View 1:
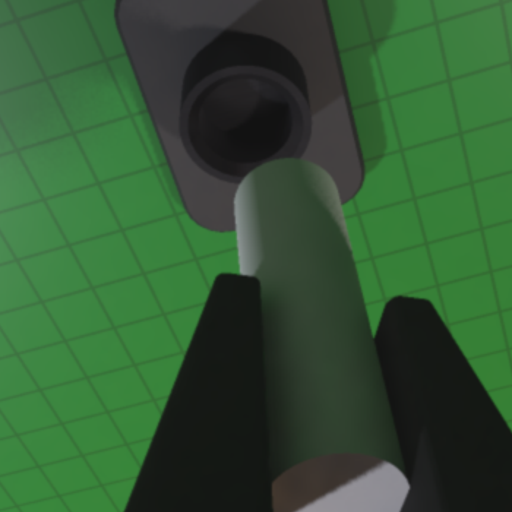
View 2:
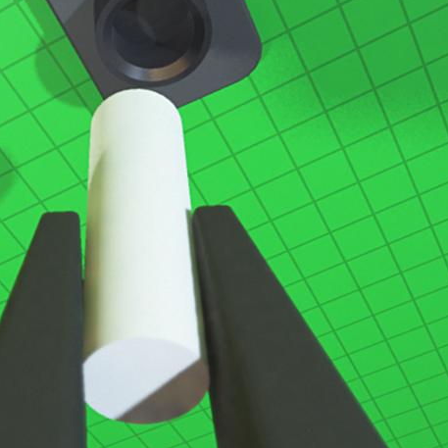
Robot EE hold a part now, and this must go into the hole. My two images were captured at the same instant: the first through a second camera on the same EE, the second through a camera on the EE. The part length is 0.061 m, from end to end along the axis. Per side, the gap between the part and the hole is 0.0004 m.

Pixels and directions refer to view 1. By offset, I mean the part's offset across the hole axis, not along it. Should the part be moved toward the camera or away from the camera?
away from the camera
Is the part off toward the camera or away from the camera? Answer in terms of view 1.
toward the camera
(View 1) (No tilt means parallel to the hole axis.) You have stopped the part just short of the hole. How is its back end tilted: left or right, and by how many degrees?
Right, 3°
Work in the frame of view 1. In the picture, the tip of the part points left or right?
left
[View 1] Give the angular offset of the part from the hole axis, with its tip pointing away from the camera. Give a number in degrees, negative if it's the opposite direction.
-1
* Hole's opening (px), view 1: (245, 127)
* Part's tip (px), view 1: (286, 203)
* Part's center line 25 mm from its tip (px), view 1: (303, 302)
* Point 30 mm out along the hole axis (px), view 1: (247, 217)
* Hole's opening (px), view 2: (153, 35)
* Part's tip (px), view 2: (136, 129)
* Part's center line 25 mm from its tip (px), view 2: (138, 212)
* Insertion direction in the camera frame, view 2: [-0.04, -0.62, 0.78]
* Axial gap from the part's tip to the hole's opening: 30.0 mm
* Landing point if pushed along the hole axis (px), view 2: (127, 53)
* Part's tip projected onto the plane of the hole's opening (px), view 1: (279, 114)
